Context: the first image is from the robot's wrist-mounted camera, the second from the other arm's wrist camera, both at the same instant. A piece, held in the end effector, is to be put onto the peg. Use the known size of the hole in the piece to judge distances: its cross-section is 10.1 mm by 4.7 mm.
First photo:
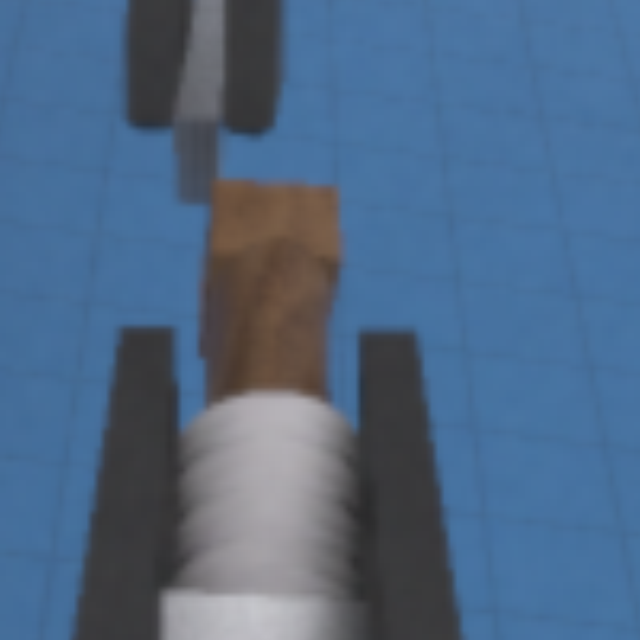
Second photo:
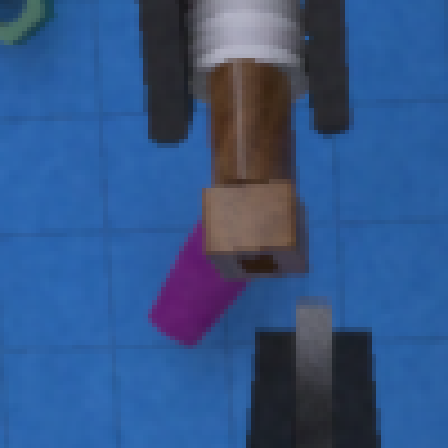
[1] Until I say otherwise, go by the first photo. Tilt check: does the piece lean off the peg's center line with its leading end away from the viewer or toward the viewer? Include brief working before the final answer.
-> Leading end at [267, 236]
30 mm back along its center line: [267, 505]
If it were straight, that would be at [246, 426]
The difference has a component of 88.2 px away from the viewer
At about 9.07 px/mm, that's 88.2 / 9.07 = 9.7 mm
Its back end leans asin(9.7 / 30) = 19° that way, so its leading end points toward the viewer
=> toward
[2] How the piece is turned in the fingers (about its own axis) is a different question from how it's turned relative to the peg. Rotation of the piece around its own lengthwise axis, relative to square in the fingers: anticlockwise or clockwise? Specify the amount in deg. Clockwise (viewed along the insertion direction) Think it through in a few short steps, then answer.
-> Across its leading end, its midline runs from [205, 232] to [330, 240]
Square in the fingers, that would run from [205, 236] to [330, 236]
So it's rolled about 5° clockwise
=> clockwise, 5 degrees
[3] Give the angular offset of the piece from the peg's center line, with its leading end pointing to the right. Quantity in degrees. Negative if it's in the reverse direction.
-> -6
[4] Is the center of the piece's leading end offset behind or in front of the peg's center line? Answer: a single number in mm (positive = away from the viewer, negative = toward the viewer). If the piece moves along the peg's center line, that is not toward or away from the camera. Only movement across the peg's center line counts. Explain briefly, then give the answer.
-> The first photo: leading end at [267, 236], peg at [196, 161]
The second photo: leading end at [259, 265], peg at [313, 300]
Let g be the gap along the axis, d the offset away from the first photo's camera, and s the offset to the right in the first photo
s ≈ 7.9 mm
In the first photo it looks 6.0 mm out along the axis: 0.52 g + 0.85 d - 0.03 s = 6.0
In the second photo it looks 4.8 mm out along the axis: 0.99 g + 0.14 d + 0.02 s = 4.8
Solving: g = 4.0 mm, d = 4.9 mm
=> 4.9
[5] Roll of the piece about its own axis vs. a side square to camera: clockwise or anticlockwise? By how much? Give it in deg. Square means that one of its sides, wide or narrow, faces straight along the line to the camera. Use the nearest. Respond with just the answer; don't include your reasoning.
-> clockwise, 5 degrees
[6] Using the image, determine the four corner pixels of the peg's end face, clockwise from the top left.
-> [174, 117], [218, 119], [218, 204], [174, 202]
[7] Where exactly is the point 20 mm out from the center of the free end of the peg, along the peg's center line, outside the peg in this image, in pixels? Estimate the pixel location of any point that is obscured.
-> [177, 275]
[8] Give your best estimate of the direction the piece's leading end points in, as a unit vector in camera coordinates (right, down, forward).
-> [0.00, -0.74, 0.67]
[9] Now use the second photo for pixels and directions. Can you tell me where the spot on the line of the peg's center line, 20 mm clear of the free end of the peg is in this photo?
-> [313, 147]
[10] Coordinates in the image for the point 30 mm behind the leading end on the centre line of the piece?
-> [248, 54]
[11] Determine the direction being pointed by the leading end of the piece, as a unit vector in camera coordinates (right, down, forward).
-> [0.06, 0.95, -0.30]
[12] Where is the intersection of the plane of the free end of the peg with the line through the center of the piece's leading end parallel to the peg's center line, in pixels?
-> [259, 294]
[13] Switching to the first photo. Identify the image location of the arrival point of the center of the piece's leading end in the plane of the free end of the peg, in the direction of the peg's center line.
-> [270, 214]
